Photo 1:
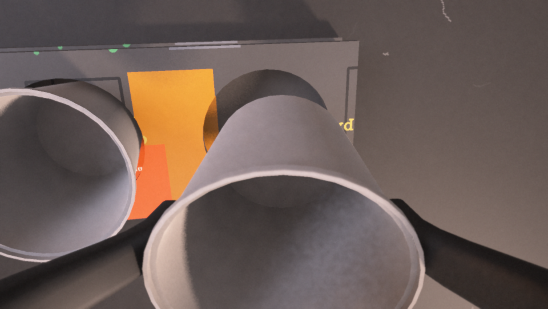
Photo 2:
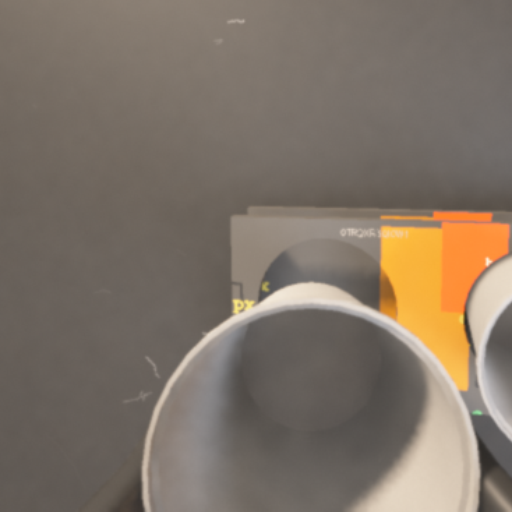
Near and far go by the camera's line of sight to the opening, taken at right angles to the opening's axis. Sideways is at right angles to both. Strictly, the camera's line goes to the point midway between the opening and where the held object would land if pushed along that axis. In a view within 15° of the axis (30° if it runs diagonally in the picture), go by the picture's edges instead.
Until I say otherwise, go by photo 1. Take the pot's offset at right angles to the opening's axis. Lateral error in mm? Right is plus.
1.5 mm
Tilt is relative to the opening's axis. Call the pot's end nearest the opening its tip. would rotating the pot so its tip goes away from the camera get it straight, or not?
yes
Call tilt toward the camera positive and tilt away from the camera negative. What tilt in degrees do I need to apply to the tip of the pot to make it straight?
-5°
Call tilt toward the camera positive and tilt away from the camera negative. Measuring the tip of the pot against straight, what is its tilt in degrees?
+5°
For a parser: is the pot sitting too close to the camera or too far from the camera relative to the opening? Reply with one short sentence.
It is too close to the camera.
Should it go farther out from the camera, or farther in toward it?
Farther out from the camera, 2.2 mm.
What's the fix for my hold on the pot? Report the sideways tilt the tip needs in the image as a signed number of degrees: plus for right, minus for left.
-12°
